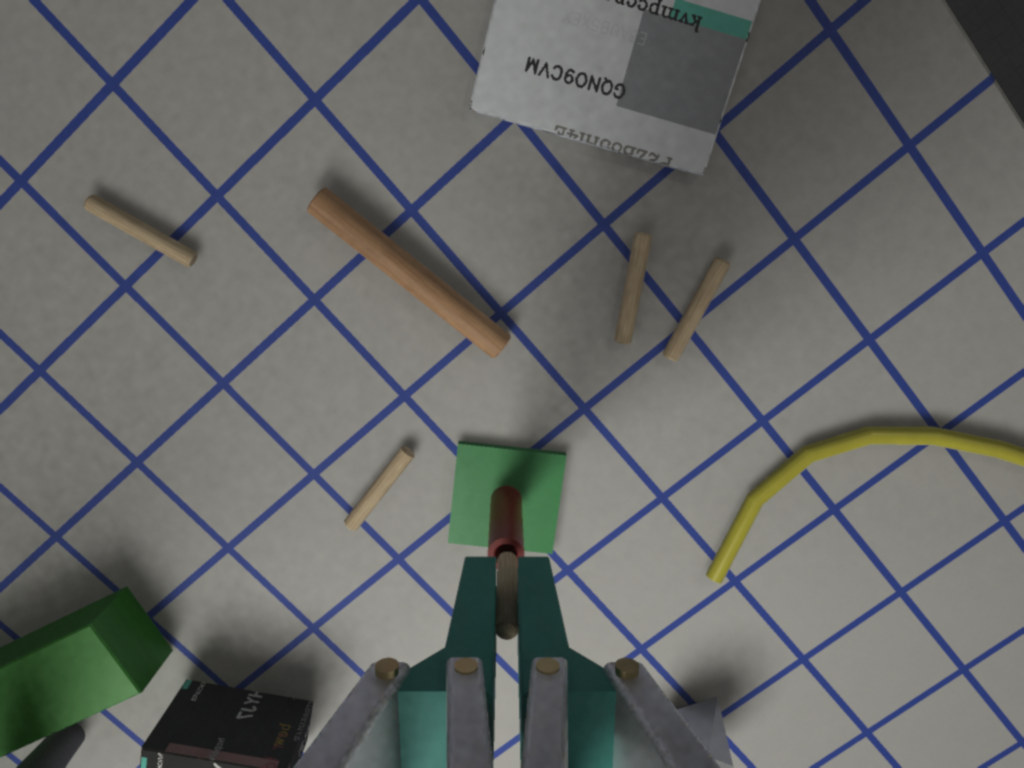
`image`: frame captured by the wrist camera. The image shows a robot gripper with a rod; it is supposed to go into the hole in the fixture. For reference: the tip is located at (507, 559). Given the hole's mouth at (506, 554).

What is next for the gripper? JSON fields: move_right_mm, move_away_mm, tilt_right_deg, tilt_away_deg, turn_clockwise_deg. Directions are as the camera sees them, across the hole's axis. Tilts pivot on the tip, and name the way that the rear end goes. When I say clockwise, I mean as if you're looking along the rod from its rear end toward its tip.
{"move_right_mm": -0.4, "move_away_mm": 0.1, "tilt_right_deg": 0, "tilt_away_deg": 0, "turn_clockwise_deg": 0}
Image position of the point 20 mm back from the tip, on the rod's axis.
(507, 597)
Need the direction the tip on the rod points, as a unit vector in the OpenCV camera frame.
[0.00, -0.26, 0.96]
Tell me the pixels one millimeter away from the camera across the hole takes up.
3.1
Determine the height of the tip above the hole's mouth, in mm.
3.1 mm
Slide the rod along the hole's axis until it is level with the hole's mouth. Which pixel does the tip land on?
(507, 554)
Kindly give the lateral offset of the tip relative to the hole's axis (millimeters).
0.4 mm
